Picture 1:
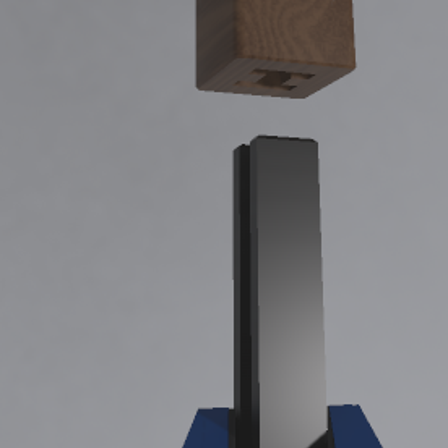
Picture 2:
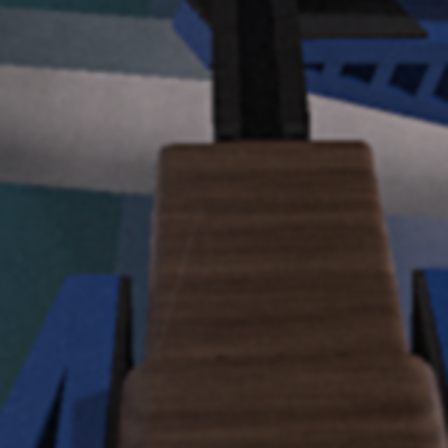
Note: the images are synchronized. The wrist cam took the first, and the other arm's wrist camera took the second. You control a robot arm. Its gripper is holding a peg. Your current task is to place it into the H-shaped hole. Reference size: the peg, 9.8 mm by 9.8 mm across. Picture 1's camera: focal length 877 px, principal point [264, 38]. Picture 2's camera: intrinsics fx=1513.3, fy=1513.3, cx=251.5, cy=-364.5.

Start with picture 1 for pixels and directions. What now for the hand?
It's lined up and straight, so push it straight in.
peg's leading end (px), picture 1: [274, 142]
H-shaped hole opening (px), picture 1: [273, 80]
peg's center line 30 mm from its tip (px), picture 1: [278, 350]
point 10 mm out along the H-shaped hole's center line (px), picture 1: [274, 143]
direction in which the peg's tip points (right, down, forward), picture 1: [-0.01, -0.95, 0.32]
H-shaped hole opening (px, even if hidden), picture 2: [265, 233]
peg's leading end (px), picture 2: [262, 172]
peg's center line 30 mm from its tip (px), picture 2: [253, 25]
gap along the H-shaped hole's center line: 10 mm
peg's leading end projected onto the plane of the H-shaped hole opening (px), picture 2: [265, 234]
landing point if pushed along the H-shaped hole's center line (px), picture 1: [273, 80]
